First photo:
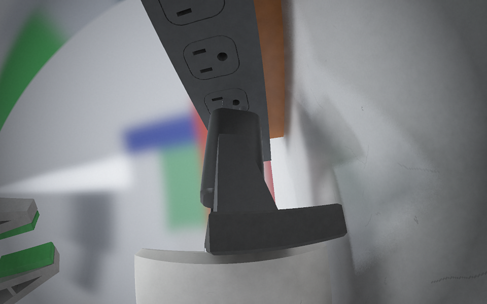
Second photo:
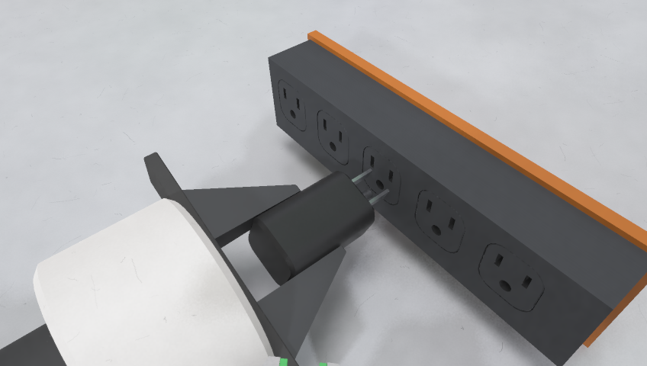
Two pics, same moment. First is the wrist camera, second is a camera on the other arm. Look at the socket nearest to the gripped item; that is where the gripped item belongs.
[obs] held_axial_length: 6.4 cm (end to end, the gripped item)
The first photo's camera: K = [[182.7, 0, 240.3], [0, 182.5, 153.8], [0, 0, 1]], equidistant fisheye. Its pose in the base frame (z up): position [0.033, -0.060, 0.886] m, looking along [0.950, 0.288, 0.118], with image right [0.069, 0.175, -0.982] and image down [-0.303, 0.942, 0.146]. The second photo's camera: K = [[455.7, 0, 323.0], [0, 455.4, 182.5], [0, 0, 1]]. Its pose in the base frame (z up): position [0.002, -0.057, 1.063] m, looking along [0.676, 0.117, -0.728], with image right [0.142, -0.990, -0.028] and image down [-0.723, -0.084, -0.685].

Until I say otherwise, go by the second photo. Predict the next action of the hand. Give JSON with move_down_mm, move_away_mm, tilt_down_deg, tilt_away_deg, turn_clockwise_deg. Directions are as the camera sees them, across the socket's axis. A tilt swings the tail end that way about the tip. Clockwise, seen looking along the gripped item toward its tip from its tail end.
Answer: {"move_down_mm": -2.8, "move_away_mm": -3.9, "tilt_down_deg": 0, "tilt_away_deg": 5, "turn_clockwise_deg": -21}

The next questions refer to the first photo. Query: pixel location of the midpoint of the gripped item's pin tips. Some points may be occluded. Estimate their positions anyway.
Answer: (234, 106)

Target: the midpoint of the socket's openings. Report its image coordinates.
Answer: (227, 104)

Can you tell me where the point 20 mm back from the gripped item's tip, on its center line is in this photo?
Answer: (233, 130)

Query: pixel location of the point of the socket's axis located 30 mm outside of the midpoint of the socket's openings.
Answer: (228, 140)

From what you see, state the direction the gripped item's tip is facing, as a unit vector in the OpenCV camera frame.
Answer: [0.01, -0.85, 0.52]

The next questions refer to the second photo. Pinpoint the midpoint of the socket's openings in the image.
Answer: (380, 176)

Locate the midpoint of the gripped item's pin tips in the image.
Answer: (374, 187)

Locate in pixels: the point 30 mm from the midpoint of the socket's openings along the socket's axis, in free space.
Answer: (332, 206)

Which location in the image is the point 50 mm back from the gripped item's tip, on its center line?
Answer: (293, 239)

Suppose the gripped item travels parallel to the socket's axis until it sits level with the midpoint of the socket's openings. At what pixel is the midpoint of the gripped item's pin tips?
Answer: (380, 183)

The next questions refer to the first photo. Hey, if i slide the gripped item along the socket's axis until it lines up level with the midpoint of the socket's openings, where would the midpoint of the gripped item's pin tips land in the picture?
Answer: (234, 102)

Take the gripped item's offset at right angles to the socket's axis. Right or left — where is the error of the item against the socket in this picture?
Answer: Right

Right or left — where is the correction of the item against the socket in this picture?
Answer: Left
